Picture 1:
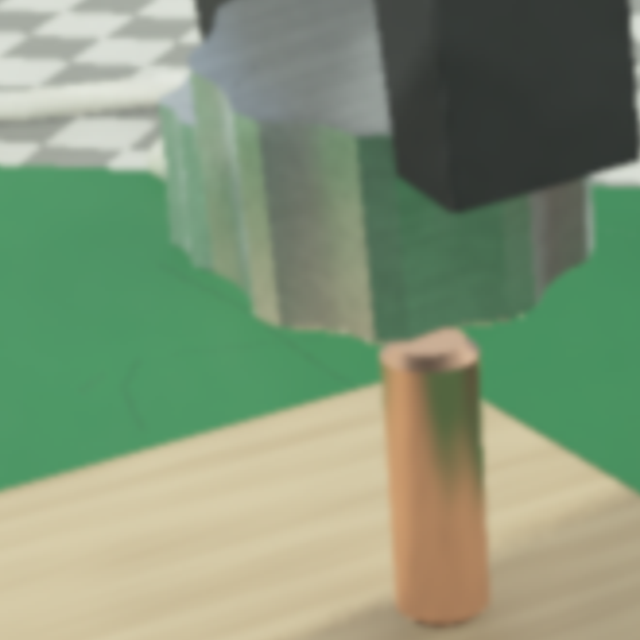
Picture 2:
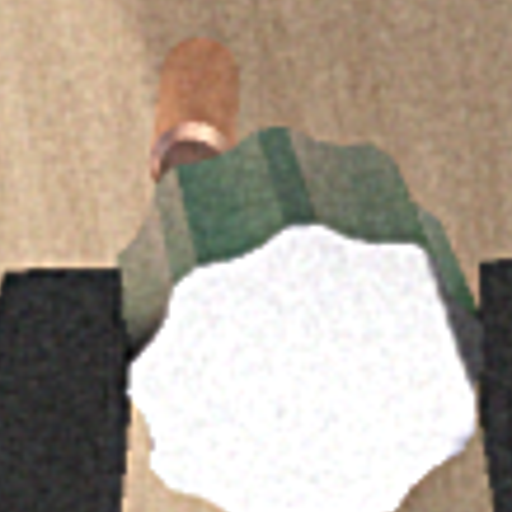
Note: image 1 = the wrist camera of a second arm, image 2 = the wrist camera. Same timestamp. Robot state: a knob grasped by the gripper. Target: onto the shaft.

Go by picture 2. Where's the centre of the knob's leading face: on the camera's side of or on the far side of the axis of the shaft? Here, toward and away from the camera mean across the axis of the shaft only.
Far side
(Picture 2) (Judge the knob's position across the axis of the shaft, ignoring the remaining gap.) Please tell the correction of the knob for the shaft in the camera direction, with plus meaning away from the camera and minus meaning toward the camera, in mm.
-3.8 mm
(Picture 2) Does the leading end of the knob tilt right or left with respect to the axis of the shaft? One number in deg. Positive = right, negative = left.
-8
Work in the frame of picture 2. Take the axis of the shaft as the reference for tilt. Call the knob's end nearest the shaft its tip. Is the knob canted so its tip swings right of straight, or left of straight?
Left
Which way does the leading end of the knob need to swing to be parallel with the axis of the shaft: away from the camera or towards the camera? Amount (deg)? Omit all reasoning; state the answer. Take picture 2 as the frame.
4 degrees away
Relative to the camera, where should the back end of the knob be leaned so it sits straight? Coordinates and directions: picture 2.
Toward the camera
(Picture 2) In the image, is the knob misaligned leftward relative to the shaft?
No
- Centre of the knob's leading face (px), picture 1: (404, 244)
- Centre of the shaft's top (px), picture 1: (429, 340)
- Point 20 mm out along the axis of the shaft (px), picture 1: (413, 57)
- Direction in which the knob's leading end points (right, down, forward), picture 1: [0.05, 0.83, 0.55]
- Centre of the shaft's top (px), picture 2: (192, 168)
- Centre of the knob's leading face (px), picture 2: (279, 273)
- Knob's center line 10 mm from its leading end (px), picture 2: (301, 347)
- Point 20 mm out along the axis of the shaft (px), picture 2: (182, 284)
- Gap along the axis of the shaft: 9.9 mm
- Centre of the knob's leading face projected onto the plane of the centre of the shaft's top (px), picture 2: (279, 216)
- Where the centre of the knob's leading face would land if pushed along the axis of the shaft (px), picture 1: (412, 386)
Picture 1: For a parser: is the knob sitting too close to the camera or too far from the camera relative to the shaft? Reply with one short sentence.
It is too close to the camera.
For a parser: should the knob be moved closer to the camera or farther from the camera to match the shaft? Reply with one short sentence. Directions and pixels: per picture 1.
It should be moved farther from the camera.
